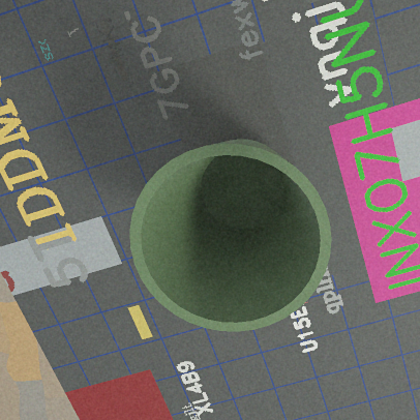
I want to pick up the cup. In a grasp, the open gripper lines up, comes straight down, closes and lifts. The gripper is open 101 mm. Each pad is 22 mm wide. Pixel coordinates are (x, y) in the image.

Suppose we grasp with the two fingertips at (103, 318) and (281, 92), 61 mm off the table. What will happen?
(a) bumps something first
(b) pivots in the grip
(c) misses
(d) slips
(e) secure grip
e
